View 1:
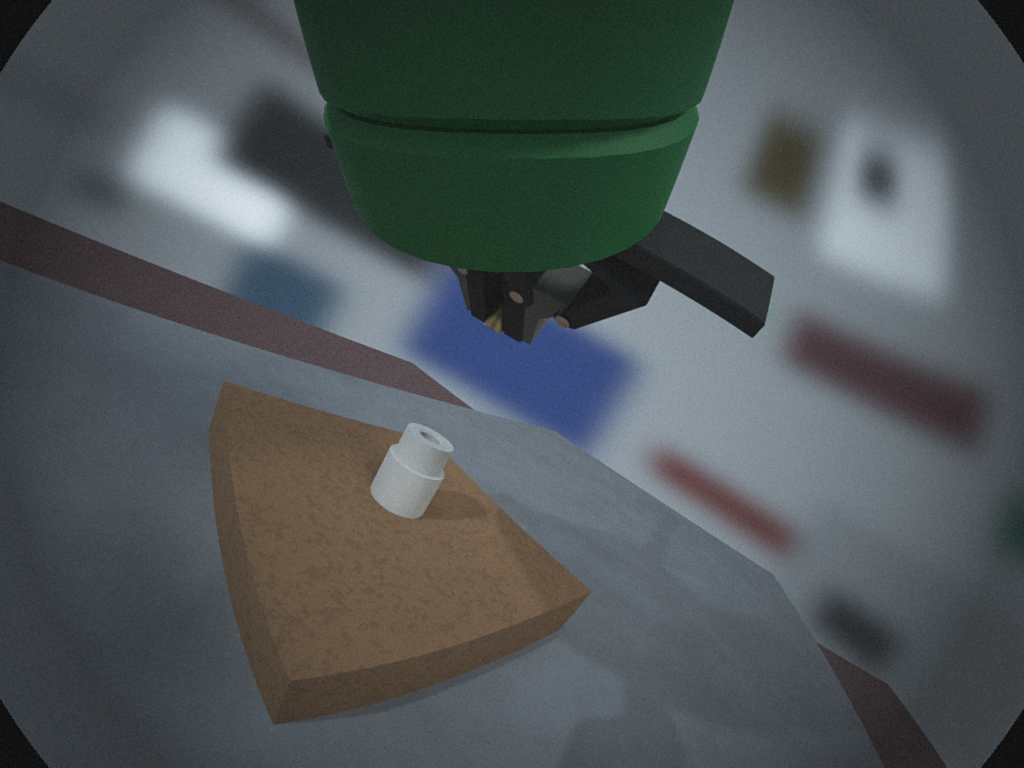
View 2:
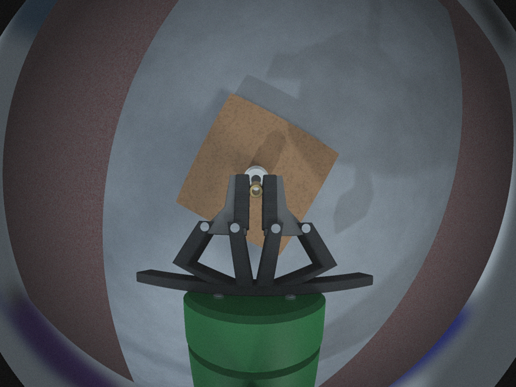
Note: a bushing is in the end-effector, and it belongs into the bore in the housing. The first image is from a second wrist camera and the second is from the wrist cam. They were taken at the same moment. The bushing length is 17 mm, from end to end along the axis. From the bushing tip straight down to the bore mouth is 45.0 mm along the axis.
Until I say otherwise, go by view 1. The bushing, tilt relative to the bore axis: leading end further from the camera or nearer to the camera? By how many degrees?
0°
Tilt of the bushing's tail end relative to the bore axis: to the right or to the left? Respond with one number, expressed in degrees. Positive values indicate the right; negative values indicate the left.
0
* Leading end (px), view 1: [492, 329]
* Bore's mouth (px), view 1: [430, 437]
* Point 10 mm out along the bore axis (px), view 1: [443, 414]
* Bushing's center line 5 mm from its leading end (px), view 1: [499, 317]
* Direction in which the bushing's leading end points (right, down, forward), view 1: [-0.51, 0.86, 0.07]
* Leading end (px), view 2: [256, 187]
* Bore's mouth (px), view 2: [256, 179]
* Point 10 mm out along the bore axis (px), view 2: [256, 181]
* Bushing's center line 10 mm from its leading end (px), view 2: [256, 189]
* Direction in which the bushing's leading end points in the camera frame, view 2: [-0.02, -0.18, 0.98]
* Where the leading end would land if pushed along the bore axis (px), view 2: [256, 179]
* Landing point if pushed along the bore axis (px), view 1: [430, 437]
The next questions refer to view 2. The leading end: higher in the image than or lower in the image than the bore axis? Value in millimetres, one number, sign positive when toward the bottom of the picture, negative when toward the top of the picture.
0
